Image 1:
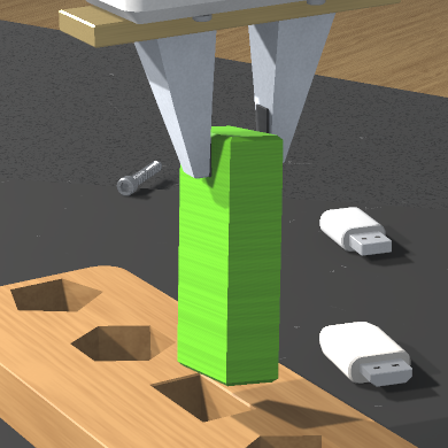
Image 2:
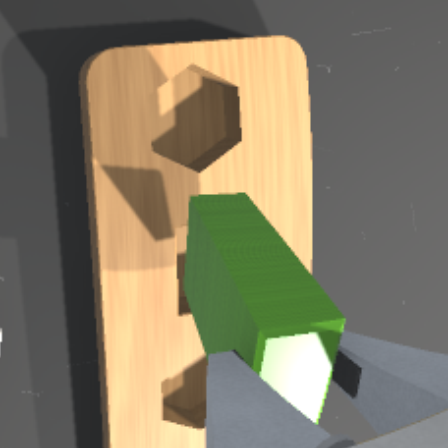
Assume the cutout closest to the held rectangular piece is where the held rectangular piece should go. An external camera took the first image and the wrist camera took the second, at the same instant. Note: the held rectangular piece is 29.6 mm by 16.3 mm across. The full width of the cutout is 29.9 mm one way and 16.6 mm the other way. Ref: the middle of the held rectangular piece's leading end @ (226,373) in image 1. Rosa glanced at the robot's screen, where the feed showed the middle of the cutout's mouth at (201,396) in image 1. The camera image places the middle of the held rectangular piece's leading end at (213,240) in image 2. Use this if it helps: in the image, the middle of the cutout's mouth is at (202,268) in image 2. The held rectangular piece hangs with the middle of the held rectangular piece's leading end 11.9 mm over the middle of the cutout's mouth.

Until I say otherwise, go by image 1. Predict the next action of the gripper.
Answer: Tilt the held rectangular piece's back end 2.0° left and 10.5° closer to the camera, pivoting on its tip. Twist it 3.3° counterclockwise, as seen from its back end. Move the held rectangular piece 7.2 mm left and 11.1 mm farther from the camera. Then push it straight in.
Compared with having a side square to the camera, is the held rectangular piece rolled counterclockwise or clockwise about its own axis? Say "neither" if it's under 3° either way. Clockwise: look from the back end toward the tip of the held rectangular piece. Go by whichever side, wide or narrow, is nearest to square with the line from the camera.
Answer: counterclockwise
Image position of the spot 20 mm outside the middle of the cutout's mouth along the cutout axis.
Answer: (200,332)
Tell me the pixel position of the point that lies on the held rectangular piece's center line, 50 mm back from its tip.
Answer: (229,198)
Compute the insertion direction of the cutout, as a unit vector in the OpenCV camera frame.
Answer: [0.05, 0.95, 0.29]
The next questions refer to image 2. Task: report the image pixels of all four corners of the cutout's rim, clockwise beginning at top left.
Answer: (176,227), (226,220), (227,306), (178,315)
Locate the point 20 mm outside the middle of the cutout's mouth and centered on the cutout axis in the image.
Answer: (225,291)
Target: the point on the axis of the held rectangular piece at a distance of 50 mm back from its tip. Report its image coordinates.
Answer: (263,337)
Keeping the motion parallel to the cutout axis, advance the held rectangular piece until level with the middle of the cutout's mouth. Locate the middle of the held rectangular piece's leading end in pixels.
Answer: (200,229)
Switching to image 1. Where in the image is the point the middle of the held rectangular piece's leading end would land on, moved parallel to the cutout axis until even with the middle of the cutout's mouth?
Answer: (227,412)
